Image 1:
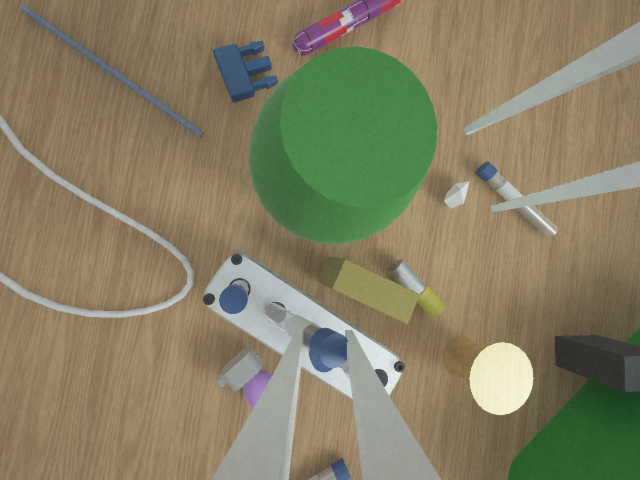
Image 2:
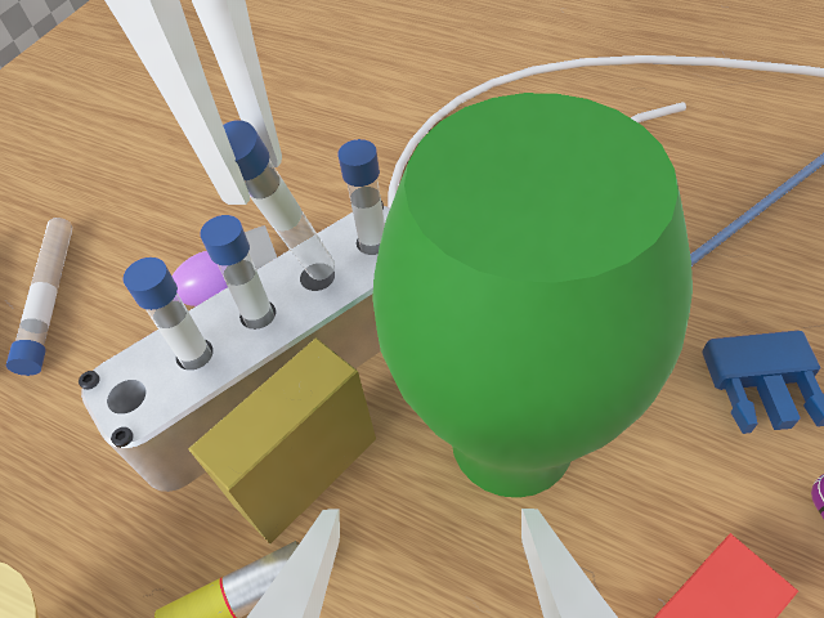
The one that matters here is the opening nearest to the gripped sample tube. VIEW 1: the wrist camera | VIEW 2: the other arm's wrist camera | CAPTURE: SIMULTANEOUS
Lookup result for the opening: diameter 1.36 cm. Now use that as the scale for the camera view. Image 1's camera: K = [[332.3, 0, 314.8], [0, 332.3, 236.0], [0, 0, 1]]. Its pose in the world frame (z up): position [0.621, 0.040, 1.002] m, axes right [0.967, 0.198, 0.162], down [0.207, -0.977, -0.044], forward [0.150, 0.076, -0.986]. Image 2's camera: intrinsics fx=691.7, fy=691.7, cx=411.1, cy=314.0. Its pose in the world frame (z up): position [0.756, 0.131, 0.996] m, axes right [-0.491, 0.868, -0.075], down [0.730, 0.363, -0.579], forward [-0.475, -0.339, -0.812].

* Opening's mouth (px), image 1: [275, 312]
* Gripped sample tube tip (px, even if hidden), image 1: [271, 311]
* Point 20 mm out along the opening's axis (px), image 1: [277, 319]
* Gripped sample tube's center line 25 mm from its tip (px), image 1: [285, 320]
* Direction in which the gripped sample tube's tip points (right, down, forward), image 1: [-0.42, 0.02, 0.91]
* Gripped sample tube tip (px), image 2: [321, 267]
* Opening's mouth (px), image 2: [317, 276]
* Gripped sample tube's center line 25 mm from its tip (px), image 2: [300, 237]
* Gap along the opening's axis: 3 mm
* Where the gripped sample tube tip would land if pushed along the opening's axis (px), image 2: [322, 272]
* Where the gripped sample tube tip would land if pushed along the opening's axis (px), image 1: [271, 310]
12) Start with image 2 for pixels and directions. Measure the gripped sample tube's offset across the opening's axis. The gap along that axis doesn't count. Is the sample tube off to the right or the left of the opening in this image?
The right
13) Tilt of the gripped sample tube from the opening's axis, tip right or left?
Right
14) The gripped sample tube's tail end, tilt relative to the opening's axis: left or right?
Left
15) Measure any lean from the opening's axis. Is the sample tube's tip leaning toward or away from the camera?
It's leaning away from the camera.
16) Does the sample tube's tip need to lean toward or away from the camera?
It needs to lean toward the camera.
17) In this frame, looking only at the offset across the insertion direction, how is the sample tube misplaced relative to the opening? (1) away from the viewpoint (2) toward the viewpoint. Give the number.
1
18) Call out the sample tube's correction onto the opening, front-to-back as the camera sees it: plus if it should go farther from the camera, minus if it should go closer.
-1 mm
